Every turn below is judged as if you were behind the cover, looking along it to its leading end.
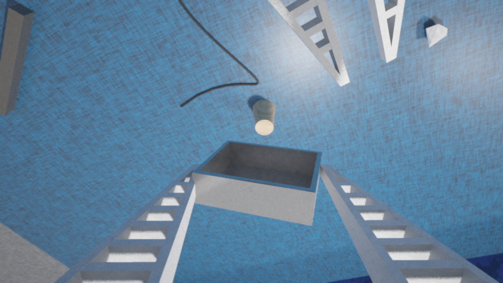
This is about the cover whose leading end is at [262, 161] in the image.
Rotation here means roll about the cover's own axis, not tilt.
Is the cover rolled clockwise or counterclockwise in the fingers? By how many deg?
counterclockwise, 18°
